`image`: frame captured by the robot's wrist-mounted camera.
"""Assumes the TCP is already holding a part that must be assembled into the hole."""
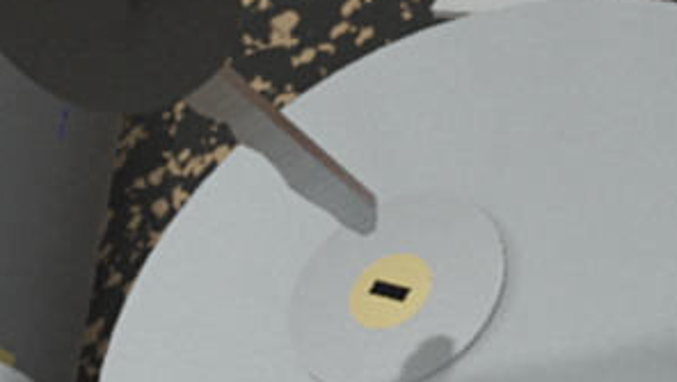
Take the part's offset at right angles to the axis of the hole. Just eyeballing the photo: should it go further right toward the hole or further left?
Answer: It should go further left.
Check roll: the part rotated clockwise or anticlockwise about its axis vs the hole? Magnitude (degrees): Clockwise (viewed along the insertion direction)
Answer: anticlockwise, 28°
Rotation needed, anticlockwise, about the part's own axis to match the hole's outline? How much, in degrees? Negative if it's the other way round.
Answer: -28
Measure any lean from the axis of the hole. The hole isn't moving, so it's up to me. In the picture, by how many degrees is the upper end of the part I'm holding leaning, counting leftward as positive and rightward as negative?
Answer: 12°
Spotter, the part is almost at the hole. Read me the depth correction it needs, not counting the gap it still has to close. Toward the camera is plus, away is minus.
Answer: -5.2 mm
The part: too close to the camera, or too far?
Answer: Too close
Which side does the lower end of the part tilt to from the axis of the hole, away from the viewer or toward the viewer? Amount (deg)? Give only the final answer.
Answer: toward, 12°
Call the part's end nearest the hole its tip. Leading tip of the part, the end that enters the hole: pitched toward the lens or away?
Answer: Toward the lens
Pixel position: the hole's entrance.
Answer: (389, 291)
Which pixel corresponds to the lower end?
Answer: (370, 226)
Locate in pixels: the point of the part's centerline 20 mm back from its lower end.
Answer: (264, 135)
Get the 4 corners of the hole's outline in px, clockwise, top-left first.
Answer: (375, 279), (412, 288), (403, 303), (367, 293)
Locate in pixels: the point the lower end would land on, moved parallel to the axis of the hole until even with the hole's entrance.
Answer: (422, 303)
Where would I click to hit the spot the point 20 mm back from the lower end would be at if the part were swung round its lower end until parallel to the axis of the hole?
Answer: (303, 126)
